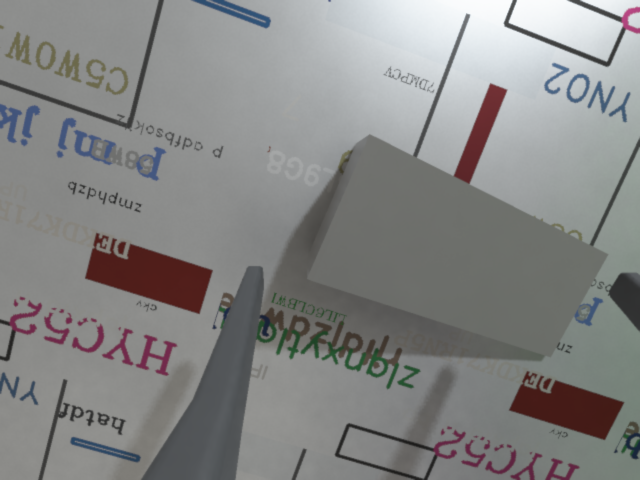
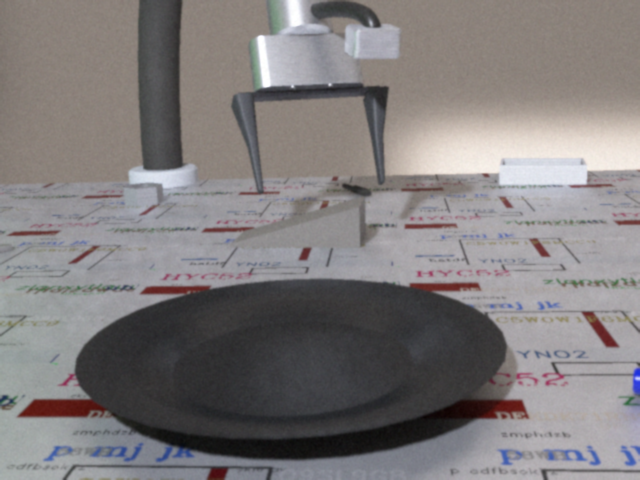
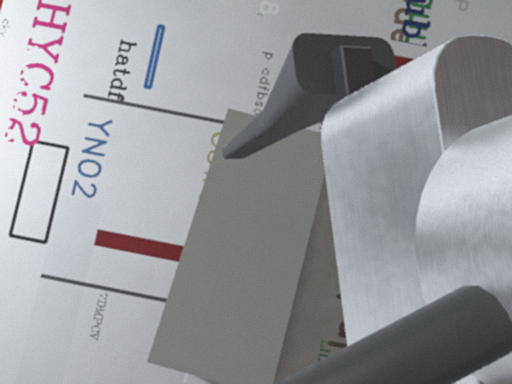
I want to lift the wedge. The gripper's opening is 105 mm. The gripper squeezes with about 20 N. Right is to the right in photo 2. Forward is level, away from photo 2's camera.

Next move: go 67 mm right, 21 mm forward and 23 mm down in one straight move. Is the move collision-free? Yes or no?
No
